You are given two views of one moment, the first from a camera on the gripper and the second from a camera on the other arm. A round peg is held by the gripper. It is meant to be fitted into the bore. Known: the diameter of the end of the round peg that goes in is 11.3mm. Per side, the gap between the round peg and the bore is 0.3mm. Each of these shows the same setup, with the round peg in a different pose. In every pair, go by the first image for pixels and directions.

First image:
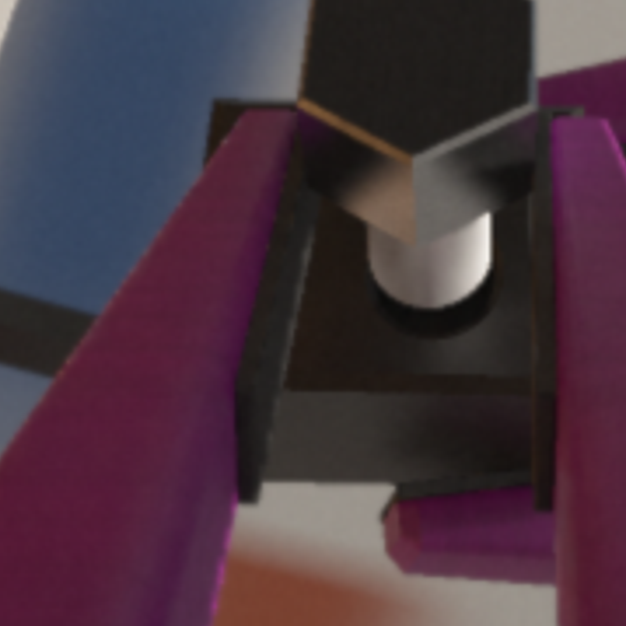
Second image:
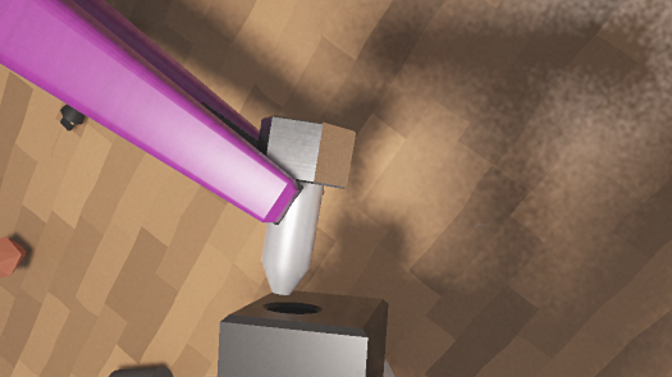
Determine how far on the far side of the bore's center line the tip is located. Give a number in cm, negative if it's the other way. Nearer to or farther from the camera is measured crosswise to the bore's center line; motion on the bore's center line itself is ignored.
-0.29

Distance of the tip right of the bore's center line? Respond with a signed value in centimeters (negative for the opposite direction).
-0.04
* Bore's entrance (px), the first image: (434, 271)
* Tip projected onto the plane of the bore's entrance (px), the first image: (432, 300)

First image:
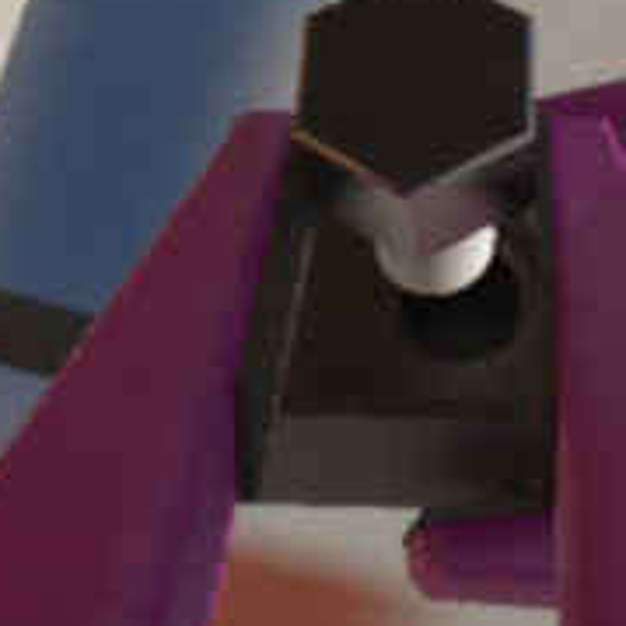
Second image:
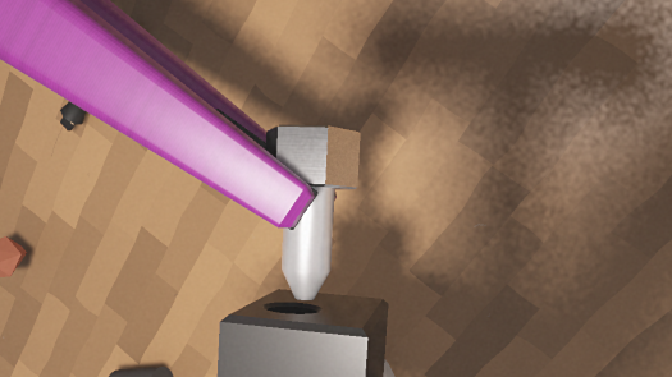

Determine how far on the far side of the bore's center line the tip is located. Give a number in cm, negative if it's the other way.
0.23

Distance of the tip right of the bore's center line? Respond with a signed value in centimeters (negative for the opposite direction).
-0.21
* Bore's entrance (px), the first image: (460, 294)
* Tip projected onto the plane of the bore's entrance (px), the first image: (437, 272)

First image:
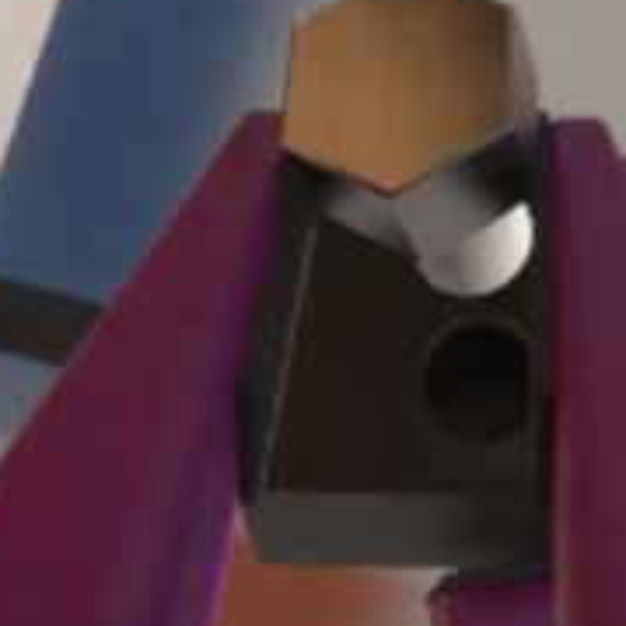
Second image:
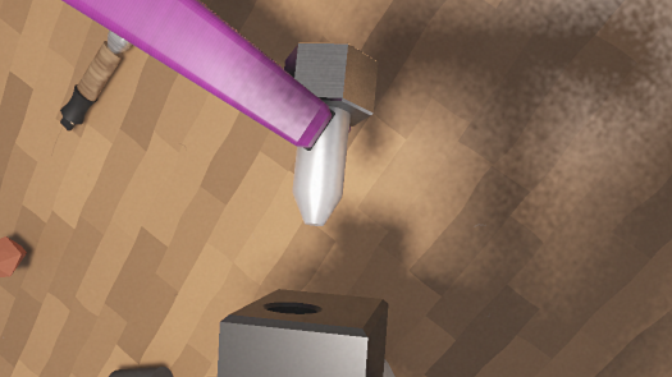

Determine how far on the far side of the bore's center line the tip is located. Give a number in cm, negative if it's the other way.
0.39

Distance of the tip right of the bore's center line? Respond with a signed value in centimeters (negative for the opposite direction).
0.03
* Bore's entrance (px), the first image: (481, 376)
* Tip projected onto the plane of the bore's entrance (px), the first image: (483, 339)

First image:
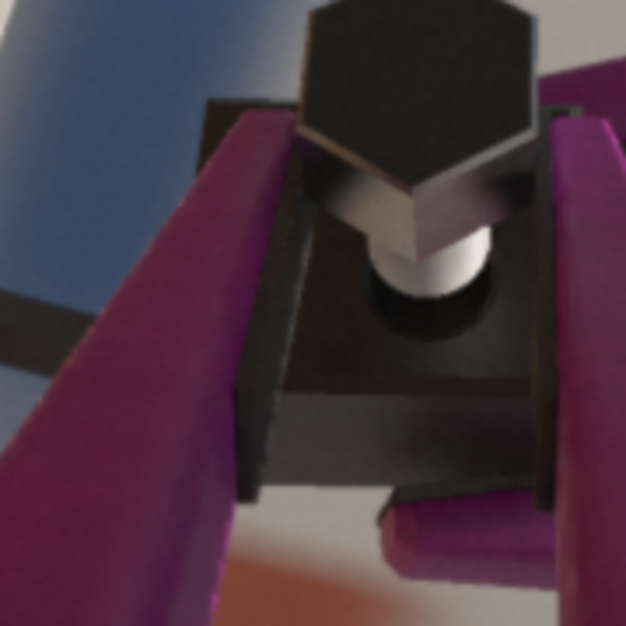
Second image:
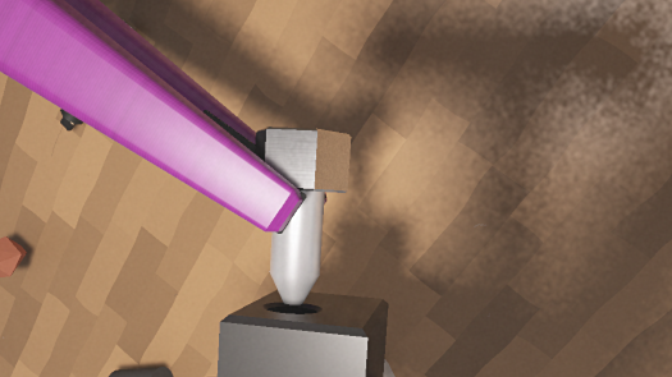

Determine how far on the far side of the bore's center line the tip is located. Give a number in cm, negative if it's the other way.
0.00

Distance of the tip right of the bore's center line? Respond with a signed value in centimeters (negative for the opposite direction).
-0.01
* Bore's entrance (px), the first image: (430, 272)
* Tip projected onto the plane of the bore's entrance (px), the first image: (430, 272)

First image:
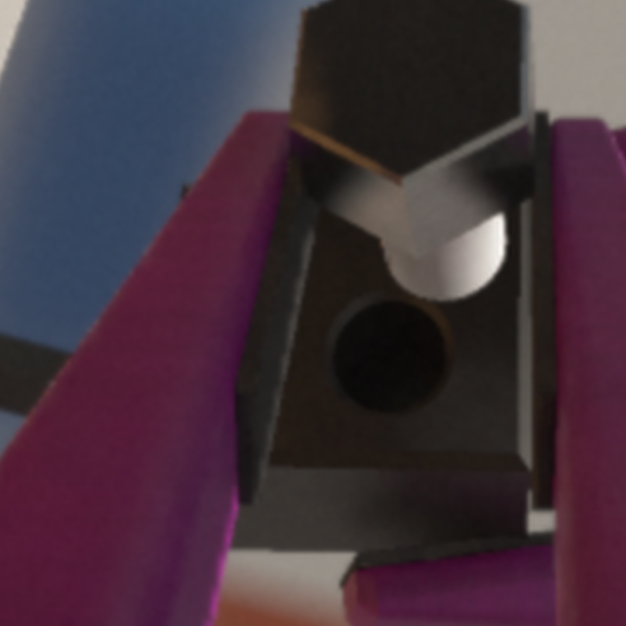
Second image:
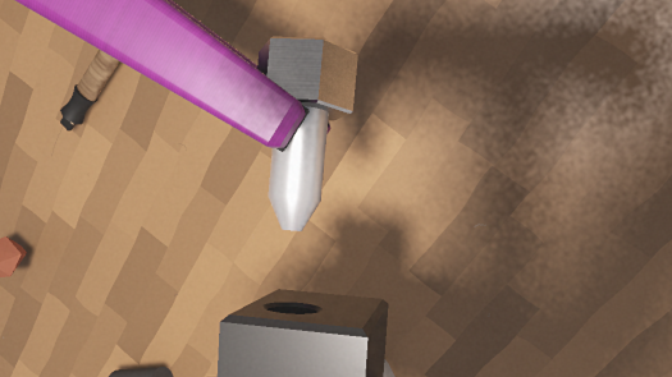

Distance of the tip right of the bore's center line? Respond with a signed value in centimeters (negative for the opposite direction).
0.66
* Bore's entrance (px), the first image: (389, 351)
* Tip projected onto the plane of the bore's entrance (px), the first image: (452, 348)
